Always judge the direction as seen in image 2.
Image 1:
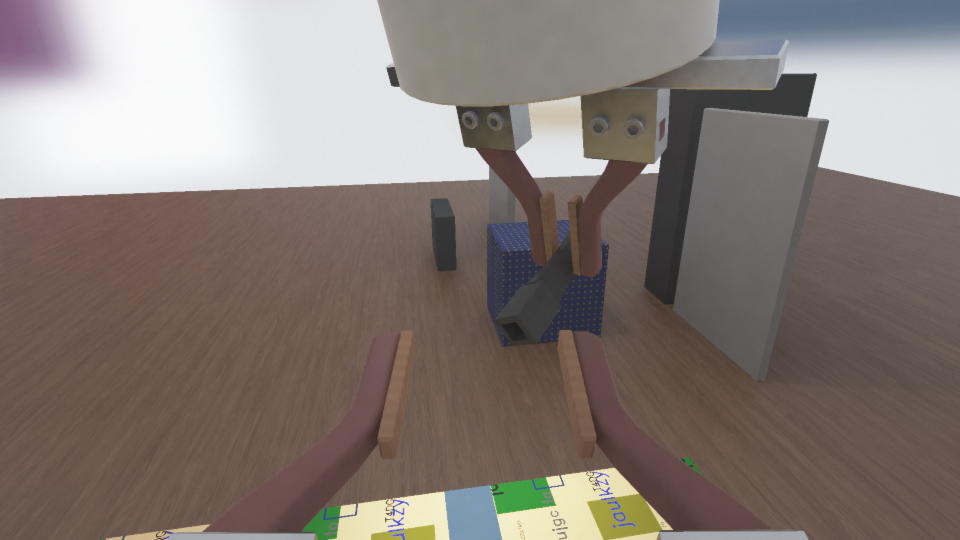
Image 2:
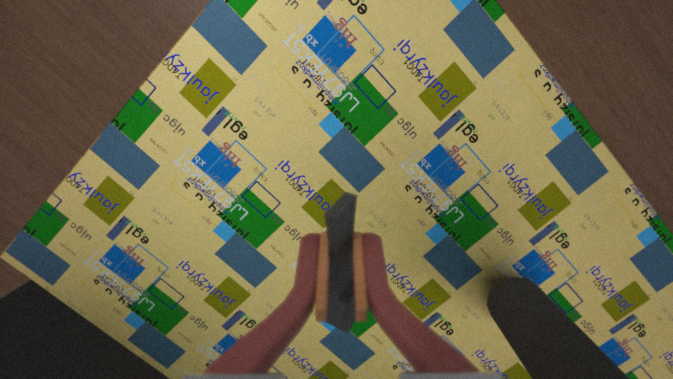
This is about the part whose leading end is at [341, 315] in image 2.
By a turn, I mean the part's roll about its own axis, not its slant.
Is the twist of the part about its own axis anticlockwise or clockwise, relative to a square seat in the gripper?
clockwise
